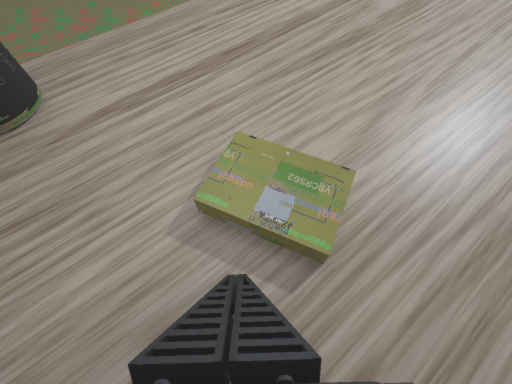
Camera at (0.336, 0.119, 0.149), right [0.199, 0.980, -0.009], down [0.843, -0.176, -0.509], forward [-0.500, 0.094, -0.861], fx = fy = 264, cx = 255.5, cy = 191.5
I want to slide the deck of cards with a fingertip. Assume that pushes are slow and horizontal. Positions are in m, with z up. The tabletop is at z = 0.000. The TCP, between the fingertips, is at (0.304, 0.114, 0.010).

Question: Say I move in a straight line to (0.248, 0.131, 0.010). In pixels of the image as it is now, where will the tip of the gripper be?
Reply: (249, 183)

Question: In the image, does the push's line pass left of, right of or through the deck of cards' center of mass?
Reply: Left of it

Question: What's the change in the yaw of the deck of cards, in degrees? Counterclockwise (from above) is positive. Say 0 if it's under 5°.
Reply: -27
